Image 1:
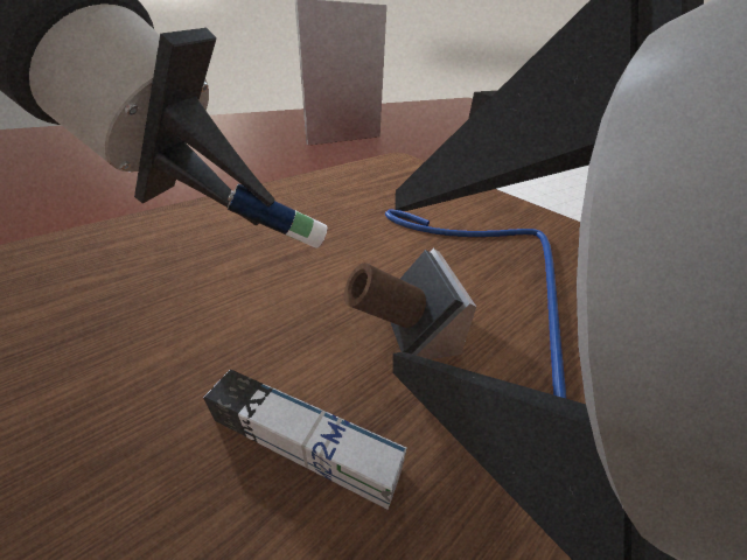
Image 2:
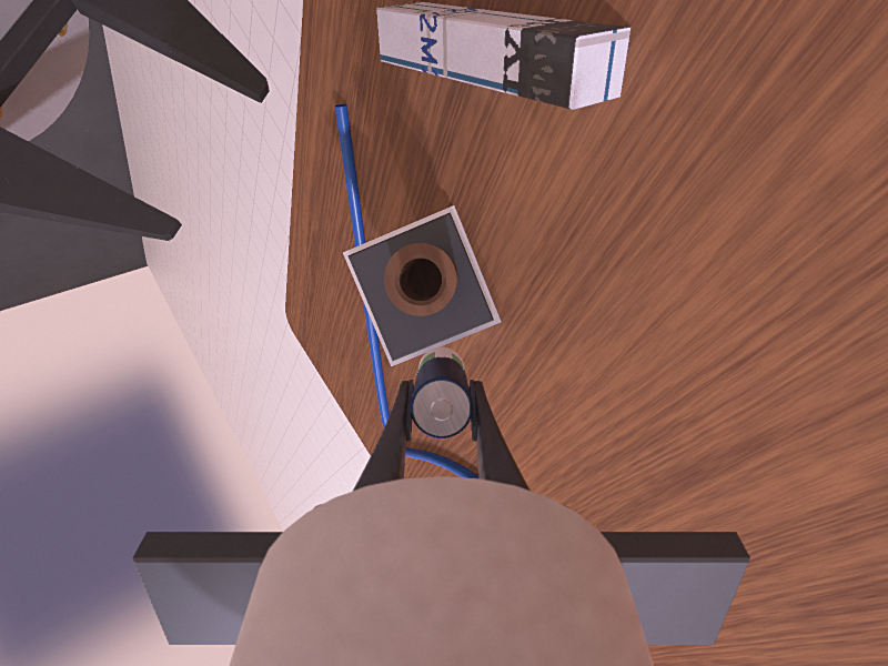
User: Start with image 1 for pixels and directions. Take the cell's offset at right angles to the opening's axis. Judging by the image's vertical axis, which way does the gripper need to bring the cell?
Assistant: Down
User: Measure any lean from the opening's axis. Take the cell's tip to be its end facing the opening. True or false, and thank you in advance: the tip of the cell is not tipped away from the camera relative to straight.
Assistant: True
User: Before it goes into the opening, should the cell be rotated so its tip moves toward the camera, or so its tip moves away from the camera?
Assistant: It should be rotated so its tip moves away from the camera.
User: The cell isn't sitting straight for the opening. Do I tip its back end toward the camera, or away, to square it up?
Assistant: Toward
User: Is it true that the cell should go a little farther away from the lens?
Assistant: No
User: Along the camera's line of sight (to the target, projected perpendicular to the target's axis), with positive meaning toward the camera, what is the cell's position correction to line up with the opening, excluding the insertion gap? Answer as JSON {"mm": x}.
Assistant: {"mm": 24}
